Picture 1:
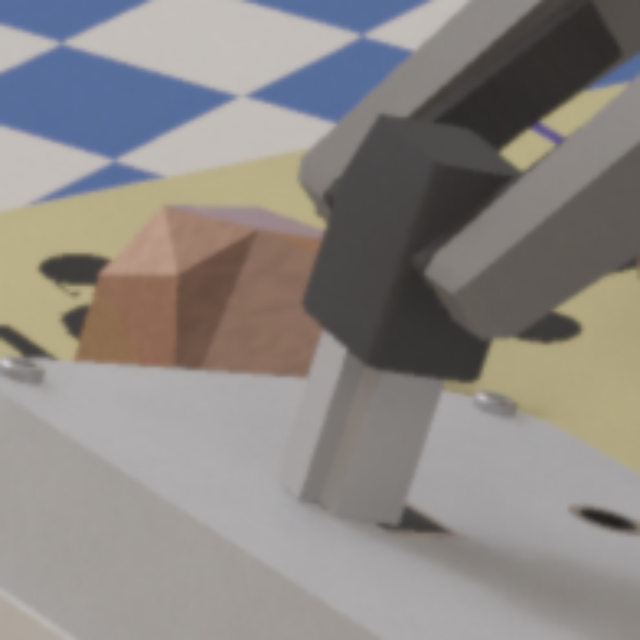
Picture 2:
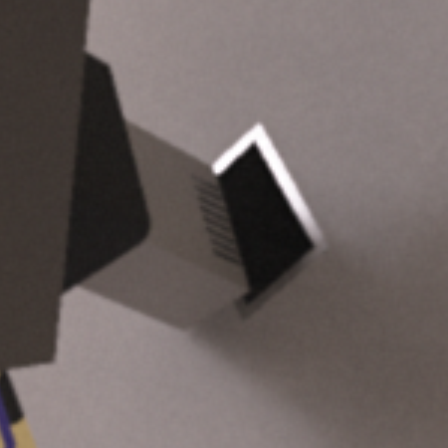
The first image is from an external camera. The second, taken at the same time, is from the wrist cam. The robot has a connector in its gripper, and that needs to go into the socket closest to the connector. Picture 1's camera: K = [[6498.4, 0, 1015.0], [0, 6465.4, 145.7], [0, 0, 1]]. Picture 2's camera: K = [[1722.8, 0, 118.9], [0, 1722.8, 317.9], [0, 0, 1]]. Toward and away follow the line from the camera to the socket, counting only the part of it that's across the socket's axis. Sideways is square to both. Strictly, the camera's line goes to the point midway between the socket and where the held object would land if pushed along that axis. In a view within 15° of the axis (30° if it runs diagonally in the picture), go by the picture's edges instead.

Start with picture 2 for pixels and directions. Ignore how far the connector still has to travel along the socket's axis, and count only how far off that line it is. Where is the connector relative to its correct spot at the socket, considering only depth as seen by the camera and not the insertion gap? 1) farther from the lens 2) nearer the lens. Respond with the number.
1
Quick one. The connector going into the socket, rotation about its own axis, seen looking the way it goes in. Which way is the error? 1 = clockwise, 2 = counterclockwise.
1
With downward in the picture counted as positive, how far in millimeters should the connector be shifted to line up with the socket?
-4 mm
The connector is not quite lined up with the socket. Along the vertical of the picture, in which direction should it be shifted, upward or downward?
Upward
